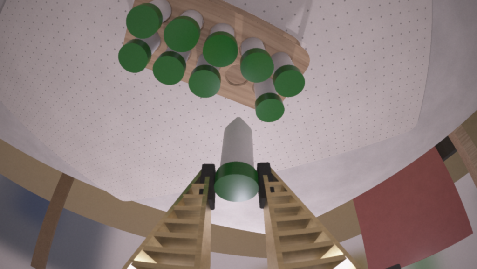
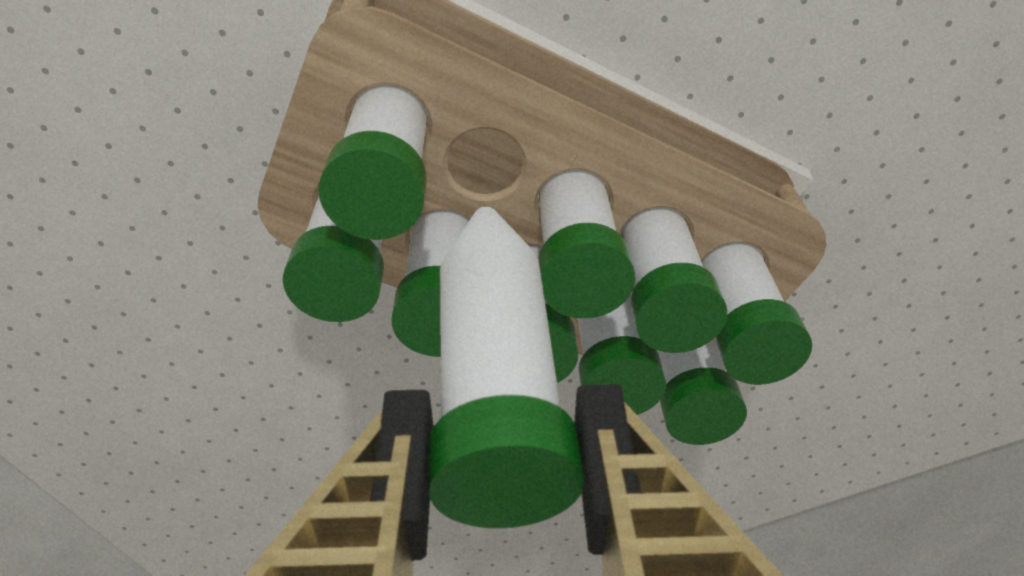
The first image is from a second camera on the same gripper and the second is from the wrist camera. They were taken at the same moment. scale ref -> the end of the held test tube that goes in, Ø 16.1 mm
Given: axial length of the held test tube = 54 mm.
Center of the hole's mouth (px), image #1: (237, 75)
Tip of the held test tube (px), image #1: (238, 119)
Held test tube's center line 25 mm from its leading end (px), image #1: (237, 145)
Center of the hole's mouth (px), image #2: (485, 165)
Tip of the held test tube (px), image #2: (485, 215)
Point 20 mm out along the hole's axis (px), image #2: (484, 212)
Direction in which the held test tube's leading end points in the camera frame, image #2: [-0.07, -0.70, 0.71]
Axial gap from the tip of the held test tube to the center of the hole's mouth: 38.3 mm
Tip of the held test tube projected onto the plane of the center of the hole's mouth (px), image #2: (485, 120)
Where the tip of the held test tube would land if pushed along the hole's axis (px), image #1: (237, 87)
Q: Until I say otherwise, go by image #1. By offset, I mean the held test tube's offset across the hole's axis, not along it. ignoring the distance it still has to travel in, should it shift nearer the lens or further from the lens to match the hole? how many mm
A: nearer the lens, 10.8 mm
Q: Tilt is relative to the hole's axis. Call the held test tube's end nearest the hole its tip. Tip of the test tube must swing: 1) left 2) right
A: 1
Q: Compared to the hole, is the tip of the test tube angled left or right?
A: Right.
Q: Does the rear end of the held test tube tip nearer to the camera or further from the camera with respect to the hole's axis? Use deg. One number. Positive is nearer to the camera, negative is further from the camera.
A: +6
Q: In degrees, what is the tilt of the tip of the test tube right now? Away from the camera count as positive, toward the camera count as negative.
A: +6°
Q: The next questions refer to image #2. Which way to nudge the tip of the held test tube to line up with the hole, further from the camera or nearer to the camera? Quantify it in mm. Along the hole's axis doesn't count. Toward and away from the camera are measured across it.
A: Further, 10.9 mm
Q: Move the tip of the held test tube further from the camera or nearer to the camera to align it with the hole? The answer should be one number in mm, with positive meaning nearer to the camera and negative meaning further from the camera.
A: -10.9
